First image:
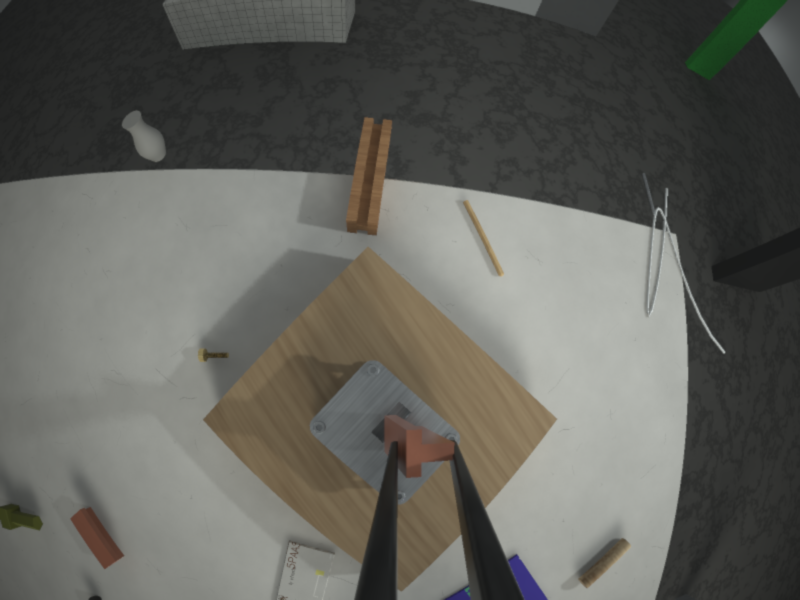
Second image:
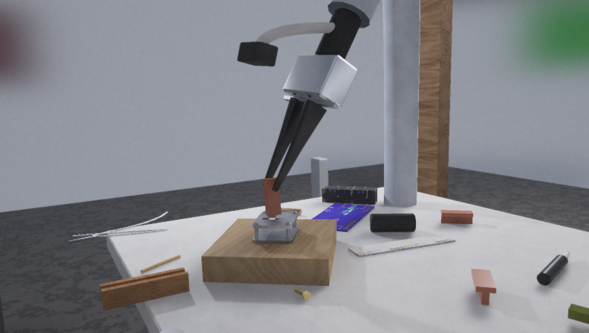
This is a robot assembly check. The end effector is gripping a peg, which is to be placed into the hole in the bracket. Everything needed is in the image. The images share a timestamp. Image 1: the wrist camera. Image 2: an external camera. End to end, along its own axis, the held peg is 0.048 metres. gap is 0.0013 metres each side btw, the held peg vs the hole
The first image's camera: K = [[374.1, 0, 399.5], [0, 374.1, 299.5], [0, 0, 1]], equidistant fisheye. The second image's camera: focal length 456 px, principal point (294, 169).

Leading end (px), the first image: (403, 433)
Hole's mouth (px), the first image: (400, 430)
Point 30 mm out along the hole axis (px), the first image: (406, 439)
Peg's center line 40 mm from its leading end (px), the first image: (424, 448)
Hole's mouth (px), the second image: (271, 217)
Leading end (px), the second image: (271, 214)
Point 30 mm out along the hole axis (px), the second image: (270, 195)
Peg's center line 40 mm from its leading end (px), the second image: (269, 184)
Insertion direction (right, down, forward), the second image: [0.03, 0.99, 0.16]
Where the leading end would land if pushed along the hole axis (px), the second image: (271, 217)
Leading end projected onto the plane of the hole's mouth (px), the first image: (402, 432)

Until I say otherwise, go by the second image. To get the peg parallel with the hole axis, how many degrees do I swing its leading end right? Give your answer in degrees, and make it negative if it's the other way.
-2

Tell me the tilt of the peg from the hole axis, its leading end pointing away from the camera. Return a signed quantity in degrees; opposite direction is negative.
-7

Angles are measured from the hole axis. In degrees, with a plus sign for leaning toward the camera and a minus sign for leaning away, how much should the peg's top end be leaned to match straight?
+7°

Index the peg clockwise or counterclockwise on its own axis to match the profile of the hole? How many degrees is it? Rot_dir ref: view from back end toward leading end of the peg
Clockwise, 42°

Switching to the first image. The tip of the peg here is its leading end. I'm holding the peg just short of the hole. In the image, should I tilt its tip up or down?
Down

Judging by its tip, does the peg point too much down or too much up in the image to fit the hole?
up
